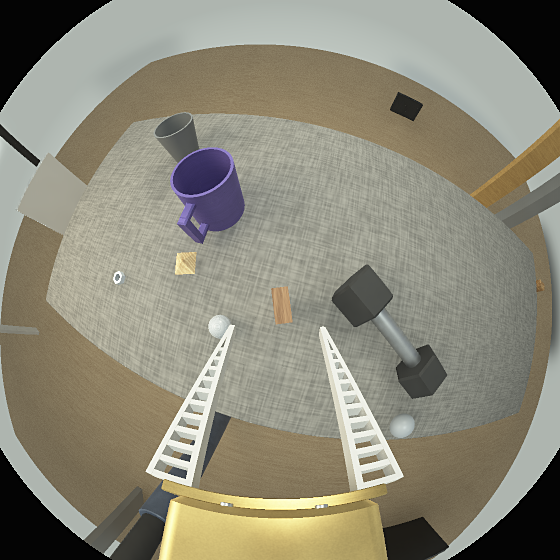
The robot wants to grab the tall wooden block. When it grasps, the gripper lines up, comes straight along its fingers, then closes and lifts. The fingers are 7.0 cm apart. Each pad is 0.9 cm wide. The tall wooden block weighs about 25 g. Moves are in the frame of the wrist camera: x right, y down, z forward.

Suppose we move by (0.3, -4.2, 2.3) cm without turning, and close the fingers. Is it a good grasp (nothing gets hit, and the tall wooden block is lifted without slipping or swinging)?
Yes.

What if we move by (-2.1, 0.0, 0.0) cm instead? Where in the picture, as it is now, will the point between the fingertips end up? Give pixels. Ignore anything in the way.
(252, 330)

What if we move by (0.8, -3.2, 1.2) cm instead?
(286, 290)

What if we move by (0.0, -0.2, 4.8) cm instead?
(277, 318)

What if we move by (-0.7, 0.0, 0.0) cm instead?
(268, 330)

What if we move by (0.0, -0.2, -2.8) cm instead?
(276, 338)

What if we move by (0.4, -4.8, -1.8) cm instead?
(282, 271)

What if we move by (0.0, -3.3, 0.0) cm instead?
(277, 290)

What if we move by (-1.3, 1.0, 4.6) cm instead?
(265, 328)
